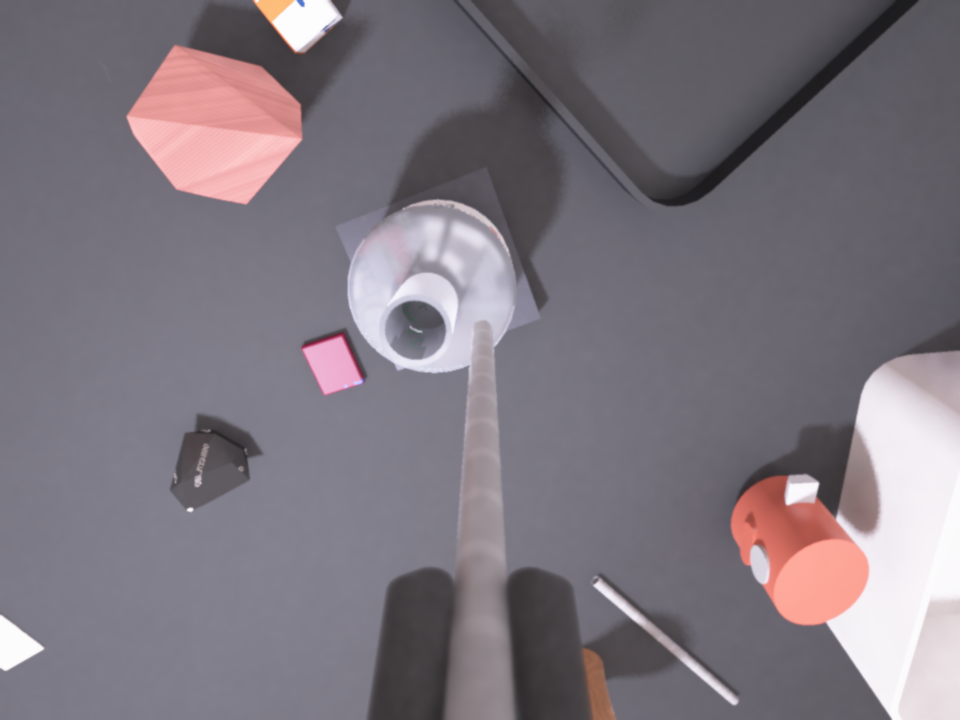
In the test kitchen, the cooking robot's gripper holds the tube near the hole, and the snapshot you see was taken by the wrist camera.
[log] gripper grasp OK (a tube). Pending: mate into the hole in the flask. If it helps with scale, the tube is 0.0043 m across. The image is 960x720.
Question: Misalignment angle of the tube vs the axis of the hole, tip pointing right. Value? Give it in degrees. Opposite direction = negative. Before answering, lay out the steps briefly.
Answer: Tip at (482, 329)
50 mm back along its center line: (481, 415)
If it were straight, that would be at (481, 415)
The difference has a component of 0.0 px left
At about 7.24 px/mm, that's 0.0 / 7.24 = 0.0 mm
Its tail end leans asin(0.0 / 50) = 0° that way
Final answer: 0
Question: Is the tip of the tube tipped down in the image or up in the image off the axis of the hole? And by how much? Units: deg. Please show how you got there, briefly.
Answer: Tip at (482, 329)
50 mm back along its center line: (481, 415)
If it were straight, that would be at (481, 415)
The difference has a component of 0.0 px up in the image
At about 6.77 px/mm, that's 0.0 / 6.77 = 0.0 mm
Its tail end leans asin(0.0 / 50) = 0° that way
Final answer: 0°
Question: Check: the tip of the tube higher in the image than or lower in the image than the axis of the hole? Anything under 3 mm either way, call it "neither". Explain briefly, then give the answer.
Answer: Tip at (482, 329), hole at (415, 330)
Gap along the axis ≈ 4.6 mm
Pushed straight in, it lands at (482, 324)
Its miss has a component of 6.0 px up in the image
Scale that way ≈ 4.43 px/mm
Offset = 6.0 / 4.43 = 1.4 mm
Final answer: neither
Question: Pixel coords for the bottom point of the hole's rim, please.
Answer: (416, 360)
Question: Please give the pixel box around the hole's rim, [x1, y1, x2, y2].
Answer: [384, 300, 446, 360]
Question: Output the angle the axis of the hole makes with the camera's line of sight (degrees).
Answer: 15
